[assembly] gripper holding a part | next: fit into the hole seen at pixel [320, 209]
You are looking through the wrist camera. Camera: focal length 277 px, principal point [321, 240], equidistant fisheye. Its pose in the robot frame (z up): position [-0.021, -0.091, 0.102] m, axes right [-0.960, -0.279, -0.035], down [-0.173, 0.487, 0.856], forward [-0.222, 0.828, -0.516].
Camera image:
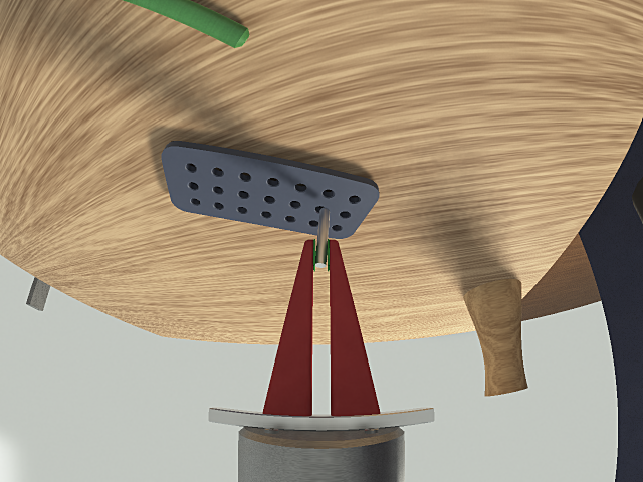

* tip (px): [325, 208]
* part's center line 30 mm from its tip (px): [321, 258]
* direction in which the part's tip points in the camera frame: [0.07, -0.86, 0.50]
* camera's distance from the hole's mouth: 15.6 cm
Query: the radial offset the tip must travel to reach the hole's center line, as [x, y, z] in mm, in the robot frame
[0.7, 7.2, 0.0]
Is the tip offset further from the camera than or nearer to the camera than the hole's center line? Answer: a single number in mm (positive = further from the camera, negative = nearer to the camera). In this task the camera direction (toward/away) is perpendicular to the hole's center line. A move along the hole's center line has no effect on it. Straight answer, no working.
-6.8
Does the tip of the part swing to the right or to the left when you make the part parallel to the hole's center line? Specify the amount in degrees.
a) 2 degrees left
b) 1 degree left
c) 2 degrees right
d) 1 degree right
a
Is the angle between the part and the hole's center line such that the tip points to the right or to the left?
right
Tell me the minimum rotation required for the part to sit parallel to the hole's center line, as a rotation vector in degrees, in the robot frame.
[2, -2, 0]
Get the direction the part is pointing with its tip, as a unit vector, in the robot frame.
[-0.03, -0.03, -1.00]
